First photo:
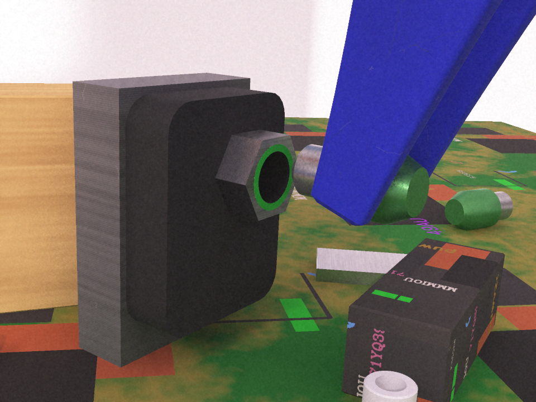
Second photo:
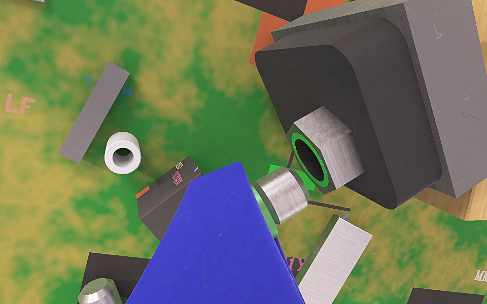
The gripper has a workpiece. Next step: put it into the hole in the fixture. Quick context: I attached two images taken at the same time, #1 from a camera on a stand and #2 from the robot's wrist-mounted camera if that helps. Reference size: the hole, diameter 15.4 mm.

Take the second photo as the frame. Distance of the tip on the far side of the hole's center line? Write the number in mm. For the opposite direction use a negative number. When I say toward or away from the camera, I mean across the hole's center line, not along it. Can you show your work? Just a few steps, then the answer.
The second photo: tip at (299, 183), hole at (309, 160)
The first photo: tip at (302, 168), hole at (274, 177)
Let g be the gap along the axis, d the offset away from the second photo's camera, and s the offset downward in the second photo
s ≈ 4.7 mm
In the second photo it looks 6.3 mm out along the axis: 0.95 g + 0.31 d - 0.01 s = 6.3
In the first photo it looks -4.2 mm across the axis (down is positive): 0.72 d - 0.7 s = -4.2
Solving: g = 7.1 mm, d = -1.3 mm
Answer: -1.3
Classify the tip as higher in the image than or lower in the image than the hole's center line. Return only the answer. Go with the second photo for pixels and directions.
Lower
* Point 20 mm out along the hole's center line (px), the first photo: (333, 190)
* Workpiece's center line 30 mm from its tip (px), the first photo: (395, 188)
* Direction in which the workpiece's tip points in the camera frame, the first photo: [-0.79, -0.20, 0.58]
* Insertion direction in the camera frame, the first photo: [-0.80, -0.20, 0.56]
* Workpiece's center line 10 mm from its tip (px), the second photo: (271, 200)
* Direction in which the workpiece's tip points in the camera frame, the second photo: [0.86, -0.48, 0.18]
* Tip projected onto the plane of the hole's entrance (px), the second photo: (318, 172)
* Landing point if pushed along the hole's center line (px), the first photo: (282, 164)
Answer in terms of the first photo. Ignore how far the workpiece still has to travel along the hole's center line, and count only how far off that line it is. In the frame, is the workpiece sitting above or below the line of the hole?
Above
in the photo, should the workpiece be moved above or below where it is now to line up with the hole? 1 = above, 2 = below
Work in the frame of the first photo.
2
